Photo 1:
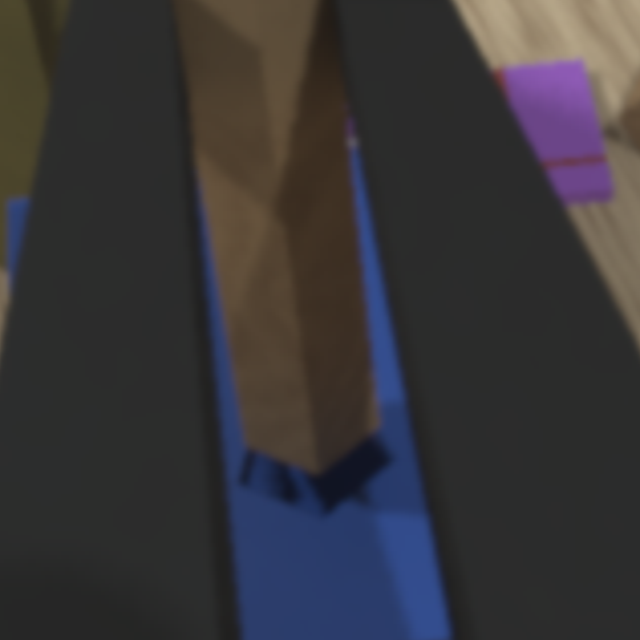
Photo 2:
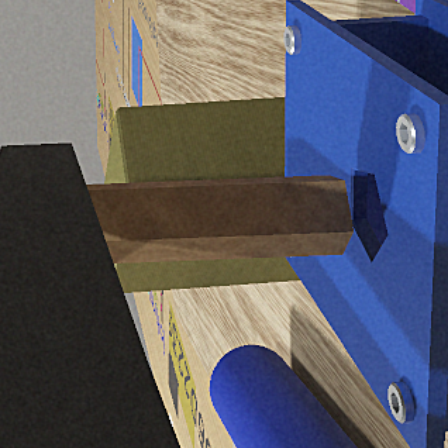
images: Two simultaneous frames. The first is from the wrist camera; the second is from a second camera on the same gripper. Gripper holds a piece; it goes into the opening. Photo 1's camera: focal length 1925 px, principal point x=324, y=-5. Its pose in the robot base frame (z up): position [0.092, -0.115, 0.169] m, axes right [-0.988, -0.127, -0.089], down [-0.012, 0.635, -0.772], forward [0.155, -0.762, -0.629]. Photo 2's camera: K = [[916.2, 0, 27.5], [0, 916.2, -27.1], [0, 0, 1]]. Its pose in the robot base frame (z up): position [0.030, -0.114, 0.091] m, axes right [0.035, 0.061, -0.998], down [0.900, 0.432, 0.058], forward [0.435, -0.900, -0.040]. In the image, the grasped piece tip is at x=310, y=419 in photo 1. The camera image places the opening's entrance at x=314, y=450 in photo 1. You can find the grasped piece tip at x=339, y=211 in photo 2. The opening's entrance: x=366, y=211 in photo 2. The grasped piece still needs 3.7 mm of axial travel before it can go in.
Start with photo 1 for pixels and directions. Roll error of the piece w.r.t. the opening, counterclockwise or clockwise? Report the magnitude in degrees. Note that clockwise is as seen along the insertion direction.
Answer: 0 degrees
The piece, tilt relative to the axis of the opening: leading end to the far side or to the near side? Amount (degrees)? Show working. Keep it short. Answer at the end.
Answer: If it were straight, the piece would be seen about 39° from end-on
It's seen about 42° from end-on
Its rear end leans 42 - 39 = 3° to the far side, so its leading end points to the near side
Answer: 3 degrees to the near side
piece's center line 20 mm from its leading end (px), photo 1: x=285, y=238
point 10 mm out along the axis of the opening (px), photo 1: x=302, y=371
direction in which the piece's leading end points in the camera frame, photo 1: [0.09, 0.80, 0.59]
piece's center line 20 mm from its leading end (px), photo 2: x=195, y=217
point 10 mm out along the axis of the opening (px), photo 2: x=295, y=216
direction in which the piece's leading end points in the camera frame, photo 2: [1.00, -0.04, -0.01]
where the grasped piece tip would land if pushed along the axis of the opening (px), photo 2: x=365, y=210
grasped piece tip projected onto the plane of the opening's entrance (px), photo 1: x=314, y=447
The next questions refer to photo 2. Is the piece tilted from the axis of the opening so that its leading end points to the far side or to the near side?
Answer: near side
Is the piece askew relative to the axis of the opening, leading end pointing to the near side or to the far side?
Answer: near side
